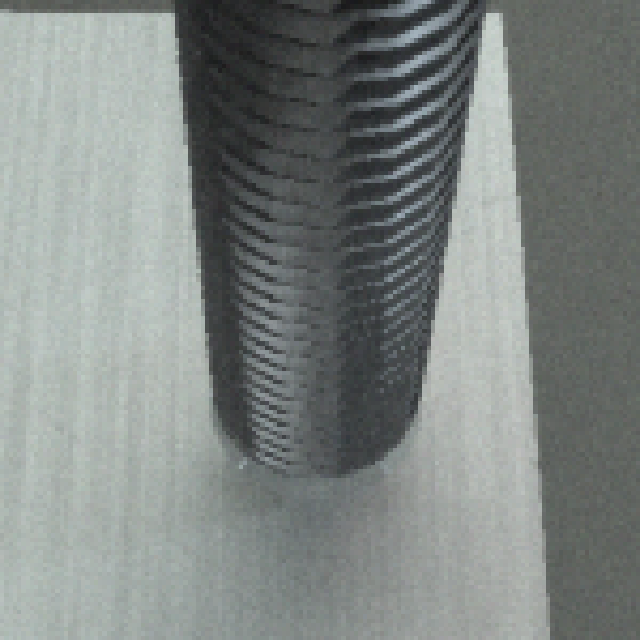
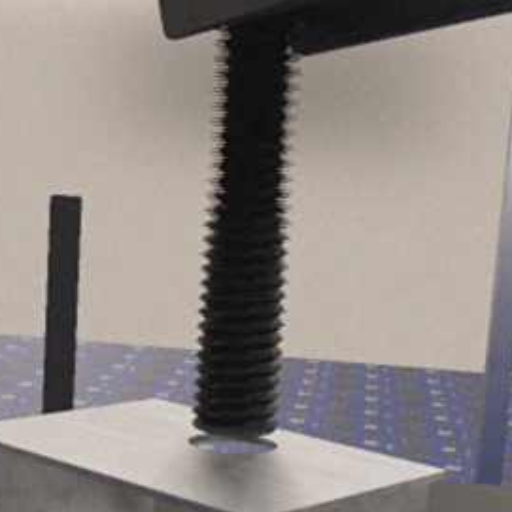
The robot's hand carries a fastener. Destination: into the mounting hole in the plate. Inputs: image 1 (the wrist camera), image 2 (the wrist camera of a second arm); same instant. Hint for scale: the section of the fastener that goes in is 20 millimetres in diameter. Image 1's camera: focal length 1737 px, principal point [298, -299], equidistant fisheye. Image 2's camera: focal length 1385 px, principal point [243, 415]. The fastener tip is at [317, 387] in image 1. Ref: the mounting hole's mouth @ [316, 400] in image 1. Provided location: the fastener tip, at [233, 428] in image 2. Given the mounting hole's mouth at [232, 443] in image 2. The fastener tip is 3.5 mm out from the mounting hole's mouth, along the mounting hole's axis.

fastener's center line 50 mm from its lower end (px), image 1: [326, 123]
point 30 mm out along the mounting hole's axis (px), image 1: [321, 268]
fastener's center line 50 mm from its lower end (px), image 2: [248, 205]
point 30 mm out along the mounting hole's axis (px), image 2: [241, 311]
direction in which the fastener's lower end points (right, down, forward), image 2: [-0.07, 0.98, 0.20]
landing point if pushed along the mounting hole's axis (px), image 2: [232, 443]
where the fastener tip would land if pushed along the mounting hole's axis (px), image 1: [316, 400]
